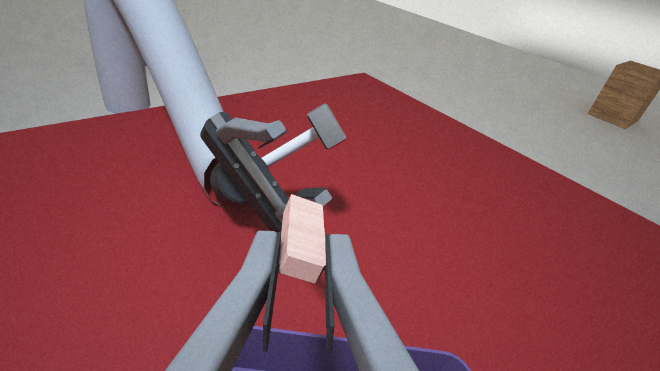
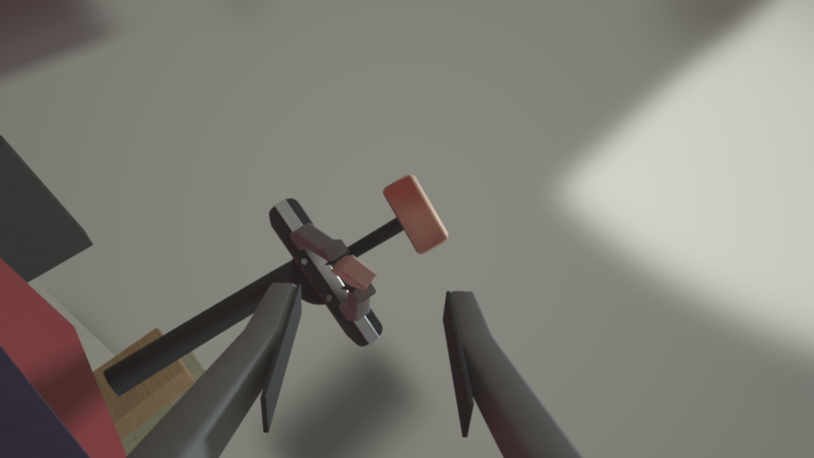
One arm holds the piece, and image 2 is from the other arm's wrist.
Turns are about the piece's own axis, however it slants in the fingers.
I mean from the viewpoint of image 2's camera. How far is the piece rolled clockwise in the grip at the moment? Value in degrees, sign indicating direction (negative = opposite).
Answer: -19
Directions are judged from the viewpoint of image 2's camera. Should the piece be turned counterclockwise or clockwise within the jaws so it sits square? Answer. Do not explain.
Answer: Clockwise
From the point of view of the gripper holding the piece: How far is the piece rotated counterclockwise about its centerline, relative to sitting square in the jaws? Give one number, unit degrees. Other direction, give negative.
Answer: -19
